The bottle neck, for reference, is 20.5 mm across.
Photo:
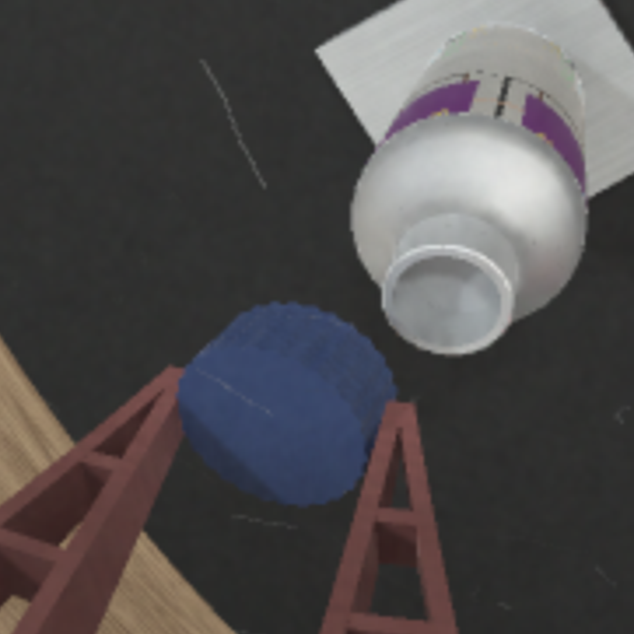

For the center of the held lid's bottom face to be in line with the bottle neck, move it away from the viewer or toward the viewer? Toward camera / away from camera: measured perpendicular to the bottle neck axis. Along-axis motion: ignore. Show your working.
Leading end at (306, 381), bottle neck at (446, 302)
Gap along the axis ≈ 12.1 mm
Pushed straight on, it lands at (324, 344)
Its miss has a component of 81.7 px away from the viewer
Scale that way ≈ 5.14 px/mm
Offset = 81.7 / 5.14 = 15.9 mm
So: Toward
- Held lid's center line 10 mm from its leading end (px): (281, 413)
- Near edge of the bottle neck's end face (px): (466, 252)
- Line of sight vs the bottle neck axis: 28°
